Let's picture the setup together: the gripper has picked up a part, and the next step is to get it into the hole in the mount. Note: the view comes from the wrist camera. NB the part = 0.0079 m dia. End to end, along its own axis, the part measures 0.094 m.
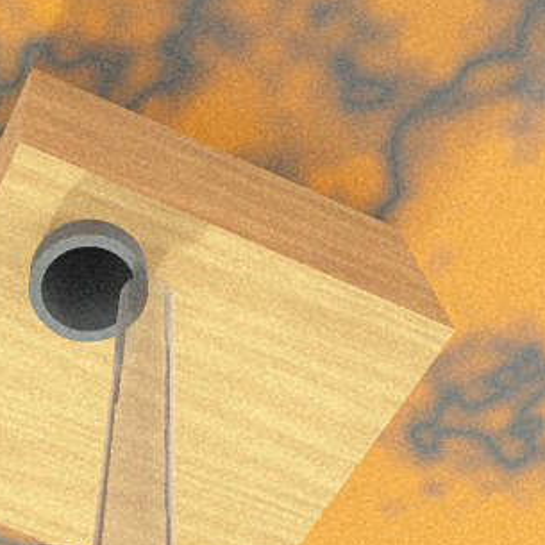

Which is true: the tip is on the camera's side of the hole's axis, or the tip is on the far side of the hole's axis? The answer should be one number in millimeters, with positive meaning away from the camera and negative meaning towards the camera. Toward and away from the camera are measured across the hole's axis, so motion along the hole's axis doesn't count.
1.8
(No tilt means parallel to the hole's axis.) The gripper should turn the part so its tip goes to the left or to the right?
So the tip goes to the left.
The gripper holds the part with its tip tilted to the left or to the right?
The tip is tilted to the right.
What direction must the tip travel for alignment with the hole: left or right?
left
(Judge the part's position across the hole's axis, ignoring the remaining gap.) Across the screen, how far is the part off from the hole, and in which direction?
8.4 mm to the right
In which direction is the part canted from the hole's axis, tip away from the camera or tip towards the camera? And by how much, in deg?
5° away
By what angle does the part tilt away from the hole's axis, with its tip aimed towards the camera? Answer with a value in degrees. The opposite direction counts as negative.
-5
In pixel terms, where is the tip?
(147, 299)
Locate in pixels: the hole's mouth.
(88, 289)
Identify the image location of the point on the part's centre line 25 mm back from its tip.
(143, 373)
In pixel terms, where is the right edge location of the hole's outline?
(136, 287)
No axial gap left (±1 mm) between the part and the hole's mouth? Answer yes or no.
yes
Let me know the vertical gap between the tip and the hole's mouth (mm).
0.6
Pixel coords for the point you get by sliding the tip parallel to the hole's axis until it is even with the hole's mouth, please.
(147, 298)
